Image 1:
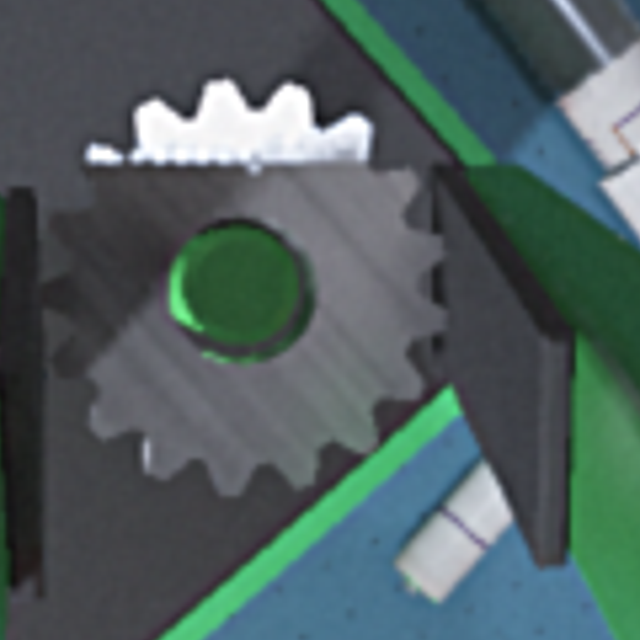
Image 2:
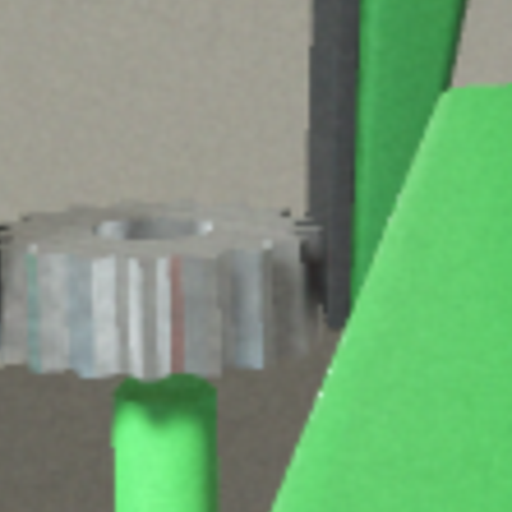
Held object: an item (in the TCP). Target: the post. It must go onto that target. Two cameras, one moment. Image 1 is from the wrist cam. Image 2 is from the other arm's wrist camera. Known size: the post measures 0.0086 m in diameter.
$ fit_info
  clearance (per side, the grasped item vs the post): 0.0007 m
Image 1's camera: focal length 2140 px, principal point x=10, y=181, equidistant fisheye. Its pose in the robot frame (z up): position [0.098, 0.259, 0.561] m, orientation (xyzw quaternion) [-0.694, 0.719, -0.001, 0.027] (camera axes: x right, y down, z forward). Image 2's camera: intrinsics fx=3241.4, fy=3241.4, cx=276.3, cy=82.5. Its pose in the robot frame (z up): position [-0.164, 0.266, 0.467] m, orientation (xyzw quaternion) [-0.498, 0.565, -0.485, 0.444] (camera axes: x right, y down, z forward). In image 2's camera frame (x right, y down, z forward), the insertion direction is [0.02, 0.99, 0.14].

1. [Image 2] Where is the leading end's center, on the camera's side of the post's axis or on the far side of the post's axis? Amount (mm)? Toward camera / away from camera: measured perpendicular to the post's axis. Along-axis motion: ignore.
0 mm
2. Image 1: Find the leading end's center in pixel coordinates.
x=235, y=287
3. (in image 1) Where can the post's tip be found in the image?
x=240, y=286
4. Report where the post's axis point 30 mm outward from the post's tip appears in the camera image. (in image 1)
x=277, y=291
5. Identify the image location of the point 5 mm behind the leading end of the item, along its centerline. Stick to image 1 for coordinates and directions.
x=240, y=288
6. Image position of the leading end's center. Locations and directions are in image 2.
x=155, y=341
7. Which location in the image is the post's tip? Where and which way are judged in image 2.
x=164, y=380
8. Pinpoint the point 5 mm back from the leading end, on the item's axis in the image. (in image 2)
x=154, y=281
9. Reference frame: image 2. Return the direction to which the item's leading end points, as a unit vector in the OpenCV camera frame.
[0.02, 0.99, 0.14]
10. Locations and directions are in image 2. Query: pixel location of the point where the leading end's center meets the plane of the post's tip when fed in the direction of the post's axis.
x=156, y=381
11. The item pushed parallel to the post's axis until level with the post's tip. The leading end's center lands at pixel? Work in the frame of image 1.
x=231, y=287
